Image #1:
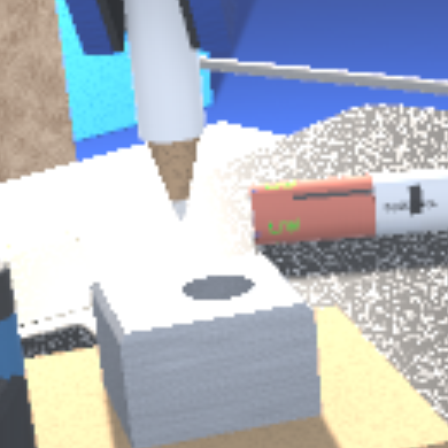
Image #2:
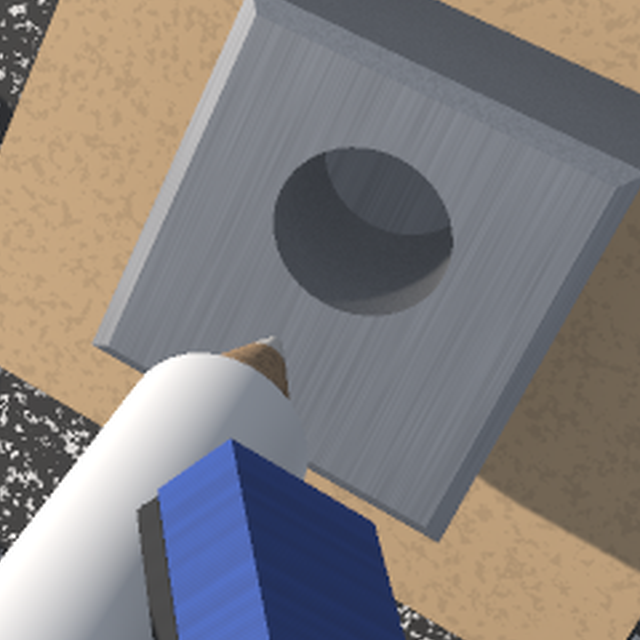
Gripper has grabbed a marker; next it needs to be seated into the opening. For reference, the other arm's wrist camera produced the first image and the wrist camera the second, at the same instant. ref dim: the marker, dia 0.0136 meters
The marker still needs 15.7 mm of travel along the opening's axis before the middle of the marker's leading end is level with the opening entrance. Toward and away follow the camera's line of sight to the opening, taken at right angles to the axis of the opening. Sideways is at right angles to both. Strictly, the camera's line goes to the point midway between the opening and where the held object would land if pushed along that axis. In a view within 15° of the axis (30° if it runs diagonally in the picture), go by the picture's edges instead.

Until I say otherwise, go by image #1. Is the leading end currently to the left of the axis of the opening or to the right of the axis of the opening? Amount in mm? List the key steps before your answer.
Leading end at (181, 218), opening at (218, 287)
Gap along the axis ≈ 15.7 mm
Pushed straight in, it lands at (188, 289)
Its miss has a component of 29.6 px left
Scale that way ≈ 4.71 px/mm
Offset = 29.6 / 4.71 = 6.3 mm
Answer: 6.3 mm left
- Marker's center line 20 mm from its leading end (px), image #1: (171, 124)
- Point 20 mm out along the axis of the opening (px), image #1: (209, 197)
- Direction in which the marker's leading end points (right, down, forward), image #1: [0.06, 0.91, 0.41]
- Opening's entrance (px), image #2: (360, 232)
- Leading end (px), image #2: (274, 344)
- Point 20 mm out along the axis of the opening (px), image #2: (311, 315)
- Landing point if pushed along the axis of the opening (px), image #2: (316, 278)
